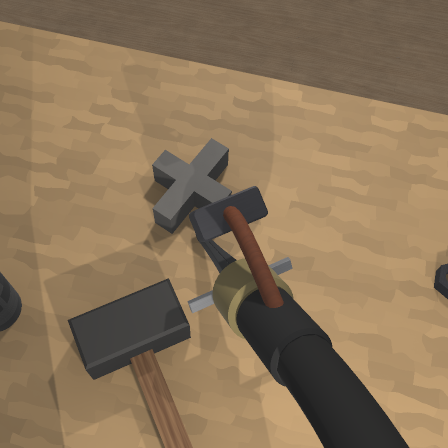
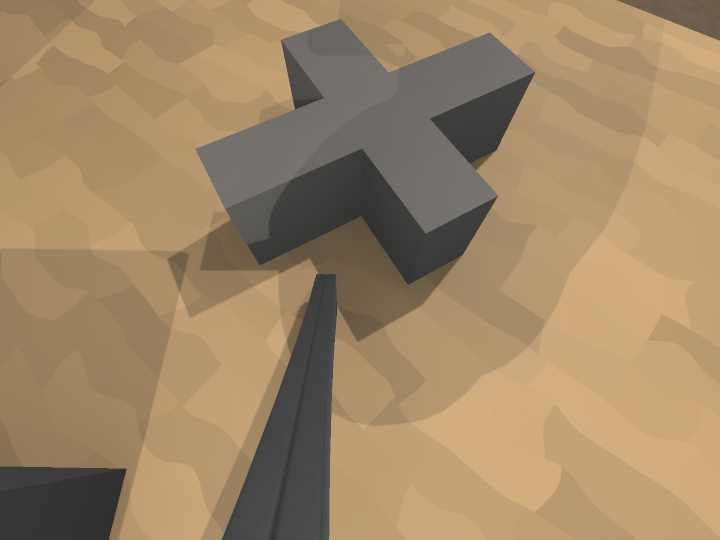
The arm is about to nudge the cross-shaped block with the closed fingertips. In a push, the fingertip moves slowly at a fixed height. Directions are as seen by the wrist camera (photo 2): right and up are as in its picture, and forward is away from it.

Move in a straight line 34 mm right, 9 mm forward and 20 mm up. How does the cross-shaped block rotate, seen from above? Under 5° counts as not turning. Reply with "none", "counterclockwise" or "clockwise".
counterclockwise
